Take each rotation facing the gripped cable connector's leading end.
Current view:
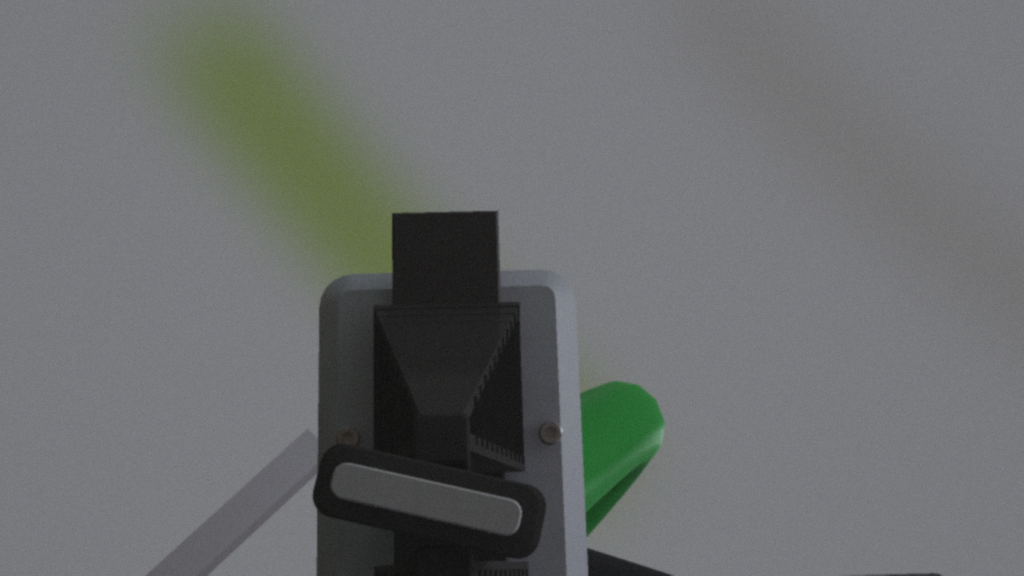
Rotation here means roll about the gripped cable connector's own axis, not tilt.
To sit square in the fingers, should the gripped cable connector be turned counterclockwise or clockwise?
Counterclockwise
